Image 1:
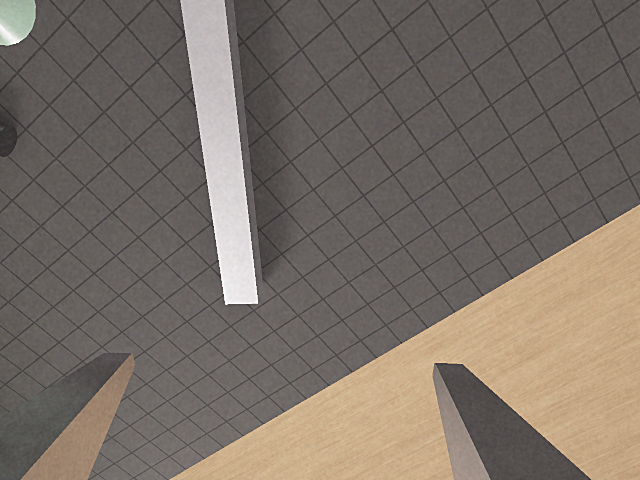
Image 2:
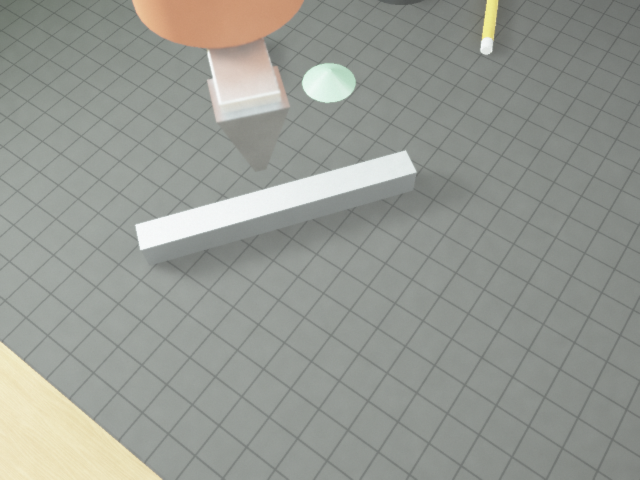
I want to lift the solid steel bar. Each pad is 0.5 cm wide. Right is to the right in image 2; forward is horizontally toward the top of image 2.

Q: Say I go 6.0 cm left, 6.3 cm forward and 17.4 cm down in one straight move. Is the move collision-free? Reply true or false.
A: true
